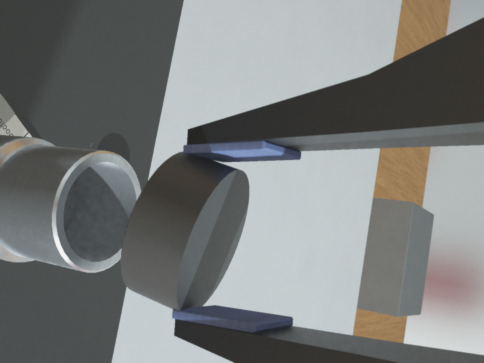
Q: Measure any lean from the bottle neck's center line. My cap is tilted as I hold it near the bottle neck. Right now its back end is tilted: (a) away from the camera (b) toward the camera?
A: a
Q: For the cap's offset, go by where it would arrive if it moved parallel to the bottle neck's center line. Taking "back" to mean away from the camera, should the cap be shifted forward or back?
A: forward
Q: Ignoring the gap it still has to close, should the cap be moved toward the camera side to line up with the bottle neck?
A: Yes
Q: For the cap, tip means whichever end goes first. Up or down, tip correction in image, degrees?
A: Down 11°
